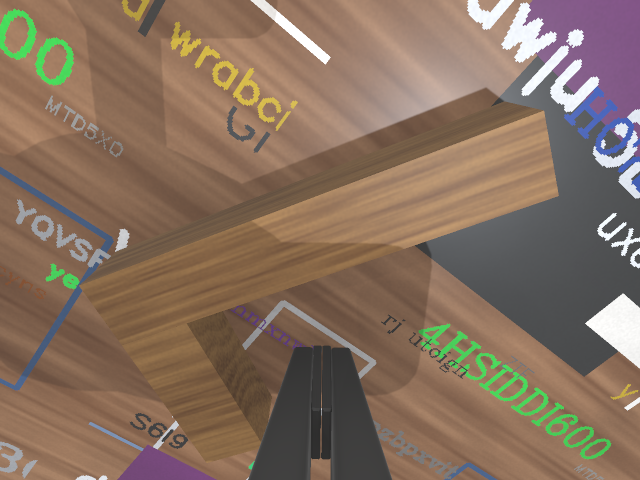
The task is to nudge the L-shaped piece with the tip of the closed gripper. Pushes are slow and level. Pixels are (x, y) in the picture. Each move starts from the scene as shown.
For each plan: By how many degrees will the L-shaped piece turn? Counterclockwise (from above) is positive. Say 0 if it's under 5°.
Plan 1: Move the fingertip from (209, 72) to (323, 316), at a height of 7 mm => -28
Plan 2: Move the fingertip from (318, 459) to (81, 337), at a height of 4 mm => -43
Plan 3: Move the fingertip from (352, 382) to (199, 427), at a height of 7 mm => -27
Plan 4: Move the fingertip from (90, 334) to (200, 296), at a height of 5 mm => 0
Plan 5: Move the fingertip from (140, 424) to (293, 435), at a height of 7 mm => 28
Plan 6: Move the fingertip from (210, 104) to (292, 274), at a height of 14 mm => -21
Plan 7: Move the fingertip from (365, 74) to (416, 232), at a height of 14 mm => -23
